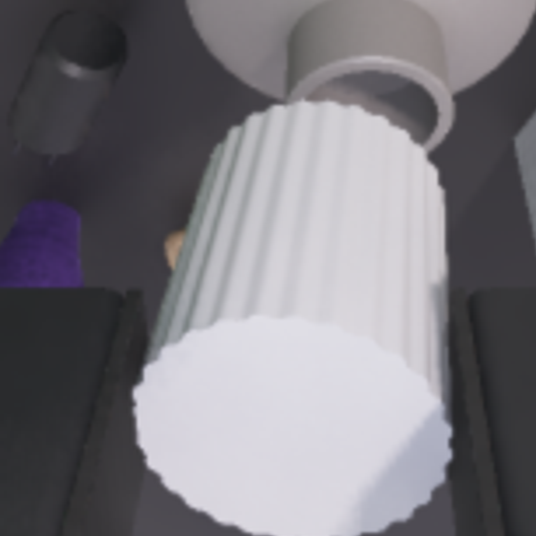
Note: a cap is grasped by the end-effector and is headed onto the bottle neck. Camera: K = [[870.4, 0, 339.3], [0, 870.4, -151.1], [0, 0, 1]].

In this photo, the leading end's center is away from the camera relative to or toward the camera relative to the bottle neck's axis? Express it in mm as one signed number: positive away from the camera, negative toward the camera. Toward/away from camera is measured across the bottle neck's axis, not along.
3
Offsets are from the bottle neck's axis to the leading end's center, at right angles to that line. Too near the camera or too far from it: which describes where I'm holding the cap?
Too far from it.
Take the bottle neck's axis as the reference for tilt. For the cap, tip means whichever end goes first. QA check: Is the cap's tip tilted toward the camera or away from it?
The tip is tilted 13° away from the camera.
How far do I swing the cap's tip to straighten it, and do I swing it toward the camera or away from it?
13°, toward the camera
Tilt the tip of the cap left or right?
Left
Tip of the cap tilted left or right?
Right
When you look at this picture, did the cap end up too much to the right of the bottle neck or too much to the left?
left
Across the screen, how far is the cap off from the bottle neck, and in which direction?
5 mm to the left
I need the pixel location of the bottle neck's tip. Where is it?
(369, 118)
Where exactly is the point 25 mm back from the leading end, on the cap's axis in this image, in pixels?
(291, 421)
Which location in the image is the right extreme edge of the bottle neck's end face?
(454, 116)
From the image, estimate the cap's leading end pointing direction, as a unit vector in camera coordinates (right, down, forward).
[0.09, -0.36, 0.93]
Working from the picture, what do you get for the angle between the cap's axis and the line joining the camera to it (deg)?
43°
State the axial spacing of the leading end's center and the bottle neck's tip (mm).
9 mm
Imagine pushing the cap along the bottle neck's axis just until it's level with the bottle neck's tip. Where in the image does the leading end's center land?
(323, 134)
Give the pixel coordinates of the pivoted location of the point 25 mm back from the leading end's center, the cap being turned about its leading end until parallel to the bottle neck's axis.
(321, 459)
